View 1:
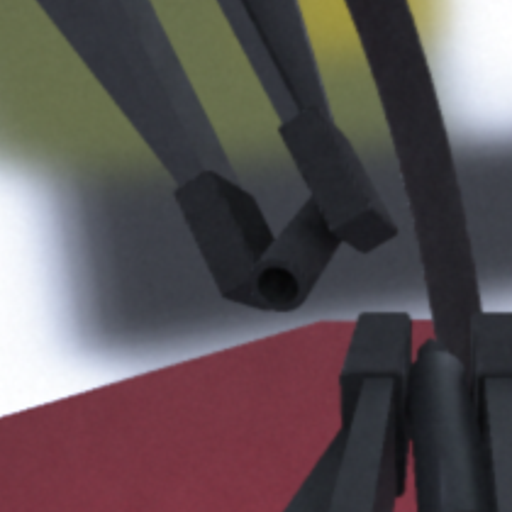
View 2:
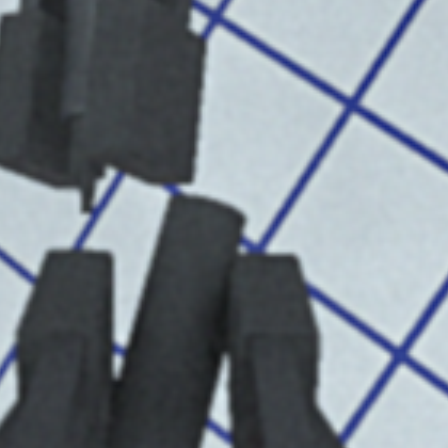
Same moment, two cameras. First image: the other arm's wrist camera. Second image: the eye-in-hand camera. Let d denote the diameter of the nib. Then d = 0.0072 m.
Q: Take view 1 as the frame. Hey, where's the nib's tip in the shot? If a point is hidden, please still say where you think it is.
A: (430, 343)
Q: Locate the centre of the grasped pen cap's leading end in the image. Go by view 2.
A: (208, 207)
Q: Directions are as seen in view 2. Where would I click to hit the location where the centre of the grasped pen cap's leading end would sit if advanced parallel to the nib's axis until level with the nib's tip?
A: (208, 176)
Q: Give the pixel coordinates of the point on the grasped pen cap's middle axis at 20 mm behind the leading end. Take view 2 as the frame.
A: (172, 336)
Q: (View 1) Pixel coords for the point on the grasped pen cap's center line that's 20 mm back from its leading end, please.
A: (305, 246)
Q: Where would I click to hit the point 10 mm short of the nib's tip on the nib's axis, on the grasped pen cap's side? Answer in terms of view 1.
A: (427, 325)
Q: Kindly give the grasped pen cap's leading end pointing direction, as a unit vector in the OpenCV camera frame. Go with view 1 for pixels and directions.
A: [-0.10, 0.42, -0.90]
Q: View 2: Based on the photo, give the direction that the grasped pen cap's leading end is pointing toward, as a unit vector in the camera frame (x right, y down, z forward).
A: [0.25, -0.93, 0.27]
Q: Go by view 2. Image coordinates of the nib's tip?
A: (86, 213)
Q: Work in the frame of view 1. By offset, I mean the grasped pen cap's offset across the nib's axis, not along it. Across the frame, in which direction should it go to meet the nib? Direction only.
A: right
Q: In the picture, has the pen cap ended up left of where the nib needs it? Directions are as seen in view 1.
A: Yes
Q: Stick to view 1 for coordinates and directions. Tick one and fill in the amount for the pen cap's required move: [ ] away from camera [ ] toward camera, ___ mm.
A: Away from camera, 8 mm
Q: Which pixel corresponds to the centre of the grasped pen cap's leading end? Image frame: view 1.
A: (277, 285)
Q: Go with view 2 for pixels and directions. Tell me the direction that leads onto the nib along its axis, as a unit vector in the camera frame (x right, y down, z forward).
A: [0.01, -0.97, 0.25]
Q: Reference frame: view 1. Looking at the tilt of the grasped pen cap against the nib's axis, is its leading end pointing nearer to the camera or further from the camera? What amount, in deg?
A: 9° further
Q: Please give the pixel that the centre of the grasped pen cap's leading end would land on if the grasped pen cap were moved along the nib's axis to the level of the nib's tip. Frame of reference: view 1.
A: (274, 293)
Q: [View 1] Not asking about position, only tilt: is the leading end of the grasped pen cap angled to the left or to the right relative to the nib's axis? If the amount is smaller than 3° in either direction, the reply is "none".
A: Left
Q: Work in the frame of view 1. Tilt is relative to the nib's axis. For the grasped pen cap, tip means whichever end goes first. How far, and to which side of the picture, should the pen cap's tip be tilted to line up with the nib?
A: 11° to the right
